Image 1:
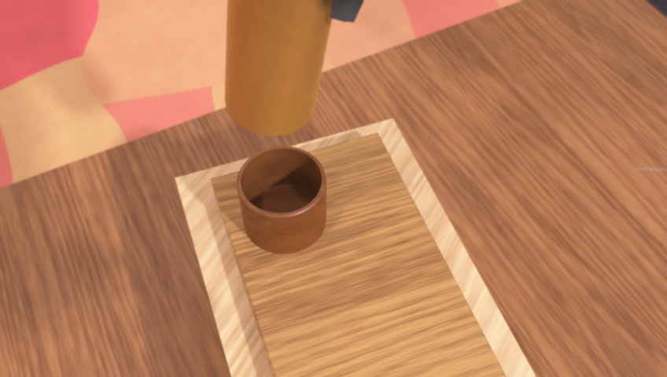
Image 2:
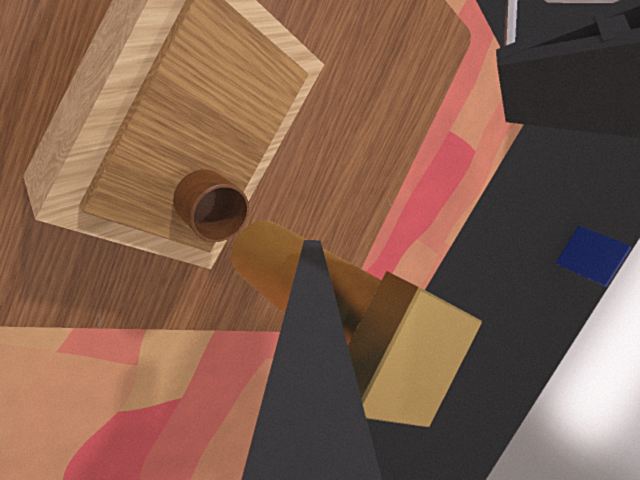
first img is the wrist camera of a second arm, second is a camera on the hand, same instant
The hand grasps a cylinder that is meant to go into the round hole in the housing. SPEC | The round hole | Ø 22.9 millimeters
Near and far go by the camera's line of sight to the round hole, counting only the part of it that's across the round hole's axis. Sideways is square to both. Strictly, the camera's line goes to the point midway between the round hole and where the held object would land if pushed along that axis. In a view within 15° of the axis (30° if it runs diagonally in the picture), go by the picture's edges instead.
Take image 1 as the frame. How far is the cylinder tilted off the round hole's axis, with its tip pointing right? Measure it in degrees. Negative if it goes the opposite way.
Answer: -8

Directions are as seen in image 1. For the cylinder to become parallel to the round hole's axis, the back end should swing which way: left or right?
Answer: left

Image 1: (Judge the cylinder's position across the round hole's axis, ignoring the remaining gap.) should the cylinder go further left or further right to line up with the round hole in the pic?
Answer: further right

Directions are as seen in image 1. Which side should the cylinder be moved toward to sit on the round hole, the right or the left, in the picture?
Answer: right

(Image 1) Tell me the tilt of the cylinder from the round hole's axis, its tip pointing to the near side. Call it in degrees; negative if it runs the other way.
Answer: -4

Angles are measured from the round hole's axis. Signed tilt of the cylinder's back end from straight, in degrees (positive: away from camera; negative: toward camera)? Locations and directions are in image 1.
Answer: -4°

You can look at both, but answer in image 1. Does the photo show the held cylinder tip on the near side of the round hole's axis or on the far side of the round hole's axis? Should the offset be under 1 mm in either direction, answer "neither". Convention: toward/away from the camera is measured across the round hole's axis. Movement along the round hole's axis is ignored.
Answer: neither

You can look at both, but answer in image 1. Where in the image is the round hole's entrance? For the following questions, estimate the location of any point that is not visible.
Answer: (281, 179)

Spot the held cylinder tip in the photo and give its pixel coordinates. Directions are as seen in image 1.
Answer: (270, 99)

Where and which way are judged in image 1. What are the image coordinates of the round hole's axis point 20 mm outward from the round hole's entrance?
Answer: (277, 133)

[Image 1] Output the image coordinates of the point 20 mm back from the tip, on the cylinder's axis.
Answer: (276, 41)

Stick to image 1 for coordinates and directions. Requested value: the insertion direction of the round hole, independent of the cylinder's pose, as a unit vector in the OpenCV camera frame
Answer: [0.00, 0.59, 0.81]

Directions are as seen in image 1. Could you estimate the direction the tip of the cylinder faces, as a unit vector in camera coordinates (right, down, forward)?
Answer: [-0.14, 0.54, 0.83]

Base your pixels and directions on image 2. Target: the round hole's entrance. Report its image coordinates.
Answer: (221, 214)

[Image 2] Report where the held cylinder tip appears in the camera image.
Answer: (261, 251)

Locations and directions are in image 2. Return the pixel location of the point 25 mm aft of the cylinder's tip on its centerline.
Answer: (298, 277)

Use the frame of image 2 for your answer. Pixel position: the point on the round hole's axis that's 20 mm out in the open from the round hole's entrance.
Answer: (244, 234)

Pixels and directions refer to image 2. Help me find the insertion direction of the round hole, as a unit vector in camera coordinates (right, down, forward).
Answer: [-0.59, -0.40, 0.70]

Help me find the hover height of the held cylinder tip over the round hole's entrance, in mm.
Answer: 32

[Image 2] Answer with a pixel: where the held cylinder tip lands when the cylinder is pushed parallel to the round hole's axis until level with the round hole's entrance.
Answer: (222, 216)

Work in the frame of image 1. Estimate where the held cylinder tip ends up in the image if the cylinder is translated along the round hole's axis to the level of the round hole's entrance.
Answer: (278, 178)

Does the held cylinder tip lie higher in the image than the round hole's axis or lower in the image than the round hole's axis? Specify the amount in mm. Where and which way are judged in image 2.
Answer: 1 mm lower
